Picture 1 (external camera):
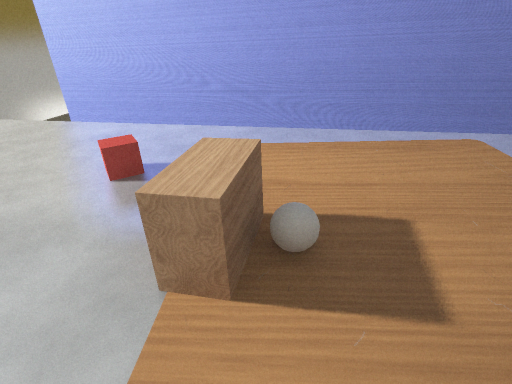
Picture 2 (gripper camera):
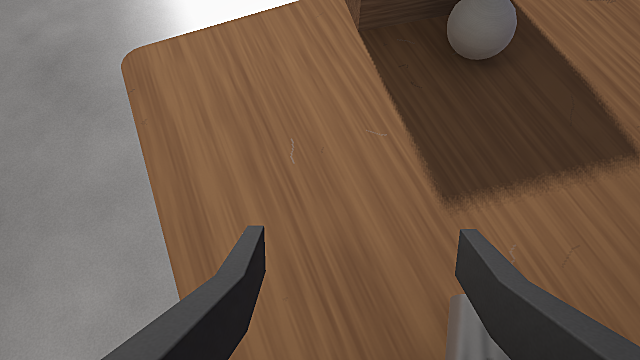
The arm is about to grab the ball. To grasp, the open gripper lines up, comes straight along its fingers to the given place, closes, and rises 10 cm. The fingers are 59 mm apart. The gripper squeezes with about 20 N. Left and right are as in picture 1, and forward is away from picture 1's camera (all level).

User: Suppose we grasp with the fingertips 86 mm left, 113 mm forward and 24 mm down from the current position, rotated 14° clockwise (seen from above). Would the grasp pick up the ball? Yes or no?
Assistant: Yes
